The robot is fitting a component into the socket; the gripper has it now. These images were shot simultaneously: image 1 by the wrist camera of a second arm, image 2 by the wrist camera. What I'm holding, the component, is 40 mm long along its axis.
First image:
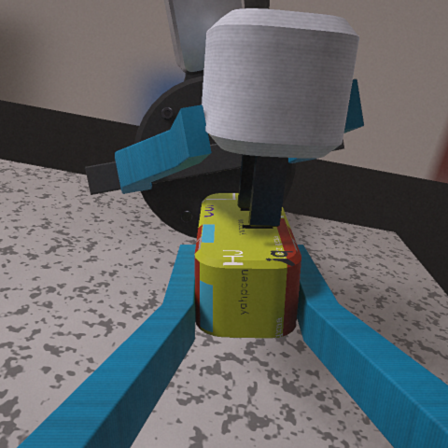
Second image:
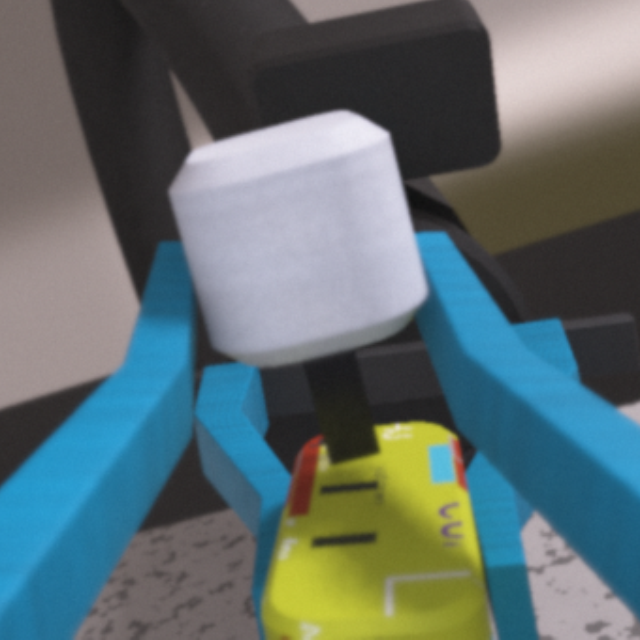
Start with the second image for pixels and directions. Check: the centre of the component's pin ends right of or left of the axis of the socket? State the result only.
right
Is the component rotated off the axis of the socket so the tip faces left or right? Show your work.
Tip at (349, 437)
30 mm back along its center line: (290, 211)
If it were straight, that would be at (307, 206)
The difference has a component of 18.0 px left
At about 8.14 px/mm, that's 18.0 / 8.14 = 2.2 mm
Its back end leans asin(2.2 / 30) = 4° that way, so its tip points right
Answer: right
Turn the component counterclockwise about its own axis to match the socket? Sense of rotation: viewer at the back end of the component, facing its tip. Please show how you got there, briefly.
Across its tip, its midline runs from (325, 443) to (373, 431)
Matched to the socket, that would run from (325, 442) to (374, 433)
So it's rolled about 9° counterclockwise
Answer: no
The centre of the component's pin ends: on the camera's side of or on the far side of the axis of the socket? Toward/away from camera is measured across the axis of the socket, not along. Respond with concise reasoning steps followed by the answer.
The second image: tip at (349, 437), socket at (346, 512)
The first image: tip at (256, 216), socket at (255, 217)
Let g be the gap along the axis, d the offset away from the second image's camera, and s the offset to the right in the second image
s ≈ 2.0 mm
In the second image it looks 8.7 mm out along the axis: 0.9 g + 0.44 d = 8.7
In the first image it looks 0.3 mm out along the axis: 0.94 g - 0.33 d - 0.07 s = 0.3
Solving: g = 4.3 mm, d = 11.0 mm
Answer: far side
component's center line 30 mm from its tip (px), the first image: (272, 72)
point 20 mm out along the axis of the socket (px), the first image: (258, 135)
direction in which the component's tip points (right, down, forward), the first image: [-0.07, 0.95, 0.32]
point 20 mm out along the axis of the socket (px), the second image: (315, 345)
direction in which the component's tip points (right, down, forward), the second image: [0.26, 0.96, 0.11]
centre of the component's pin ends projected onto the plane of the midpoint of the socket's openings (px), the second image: (355, 469)
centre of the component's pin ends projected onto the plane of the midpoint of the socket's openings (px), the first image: (256, 234)
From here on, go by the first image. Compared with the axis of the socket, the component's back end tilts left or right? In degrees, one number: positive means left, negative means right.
-4
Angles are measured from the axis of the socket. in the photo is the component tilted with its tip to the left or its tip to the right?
left
